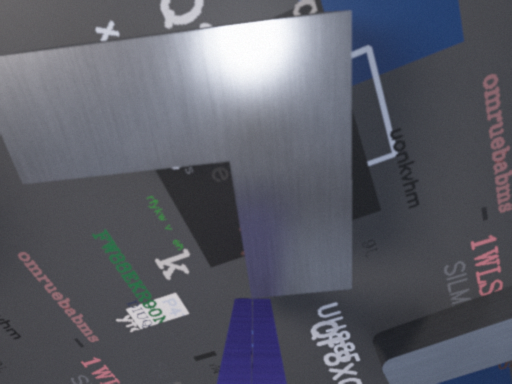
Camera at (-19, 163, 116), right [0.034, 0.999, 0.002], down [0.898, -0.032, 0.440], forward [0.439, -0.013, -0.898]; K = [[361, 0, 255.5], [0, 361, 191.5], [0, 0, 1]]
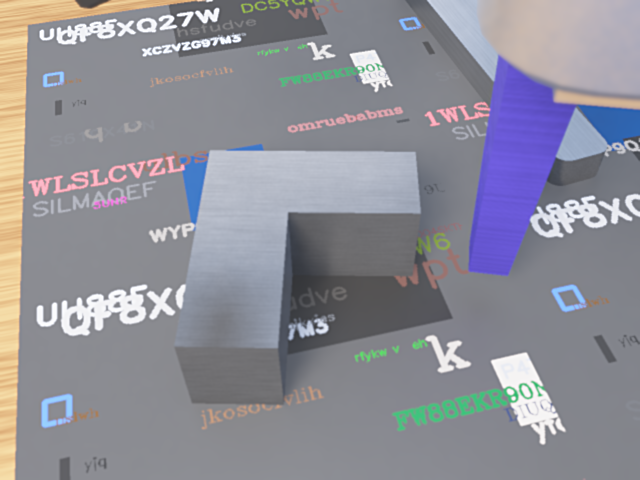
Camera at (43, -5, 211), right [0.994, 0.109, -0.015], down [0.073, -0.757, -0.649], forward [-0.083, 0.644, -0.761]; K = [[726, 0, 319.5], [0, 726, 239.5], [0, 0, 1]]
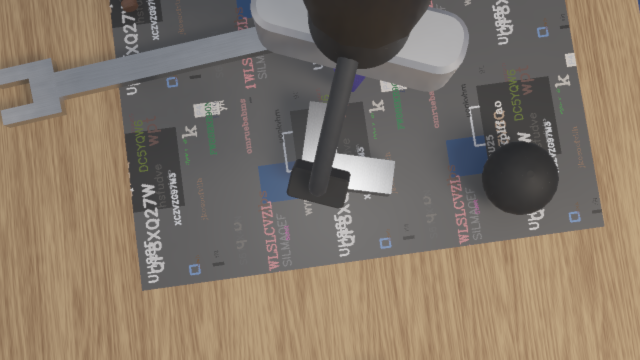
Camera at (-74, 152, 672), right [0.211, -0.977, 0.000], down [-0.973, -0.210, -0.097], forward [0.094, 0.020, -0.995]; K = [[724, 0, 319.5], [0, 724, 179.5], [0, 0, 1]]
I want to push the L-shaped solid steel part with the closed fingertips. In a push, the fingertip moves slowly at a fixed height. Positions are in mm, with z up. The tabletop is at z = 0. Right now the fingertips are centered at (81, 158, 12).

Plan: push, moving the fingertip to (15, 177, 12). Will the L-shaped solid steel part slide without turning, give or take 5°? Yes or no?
No
